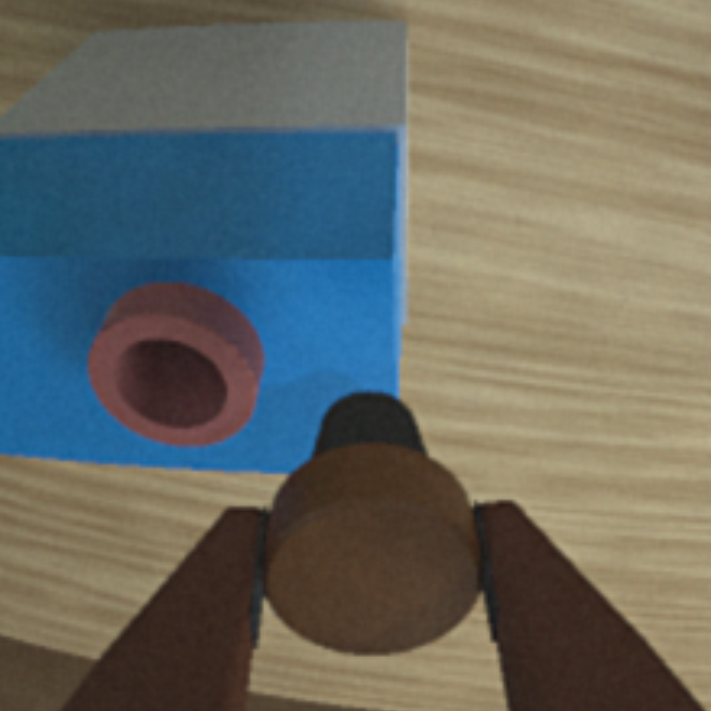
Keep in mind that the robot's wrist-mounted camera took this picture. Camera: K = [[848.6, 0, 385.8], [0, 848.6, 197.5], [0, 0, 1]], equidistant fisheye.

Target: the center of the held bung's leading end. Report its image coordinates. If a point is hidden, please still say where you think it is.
[368, 432]
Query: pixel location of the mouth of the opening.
[169, 385]
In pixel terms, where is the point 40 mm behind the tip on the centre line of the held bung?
[372, 579]
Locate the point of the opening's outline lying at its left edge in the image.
[114, 371]
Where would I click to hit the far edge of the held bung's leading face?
[358, 470]
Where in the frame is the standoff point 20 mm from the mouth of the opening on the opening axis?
[145, 454]
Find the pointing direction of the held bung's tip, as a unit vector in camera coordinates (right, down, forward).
[-0.03, -0.29, 0.96]
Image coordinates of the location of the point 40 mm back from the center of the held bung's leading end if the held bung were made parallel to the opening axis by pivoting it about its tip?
[357, 610]
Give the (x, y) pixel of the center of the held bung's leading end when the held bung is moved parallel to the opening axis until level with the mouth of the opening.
[371, 391]
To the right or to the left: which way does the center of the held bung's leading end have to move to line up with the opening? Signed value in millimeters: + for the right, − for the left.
-39.2
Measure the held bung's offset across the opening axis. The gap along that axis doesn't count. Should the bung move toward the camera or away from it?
away
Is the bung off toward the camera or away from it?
toward
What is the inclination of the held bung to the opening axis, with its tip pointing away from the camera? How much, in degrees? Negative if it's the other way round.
+11
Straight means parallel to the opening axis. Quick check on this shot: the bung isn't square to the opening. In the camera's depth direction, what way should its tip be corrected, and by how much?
Toward the camera, 11°
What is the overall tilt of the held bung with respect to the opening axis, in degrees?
11°
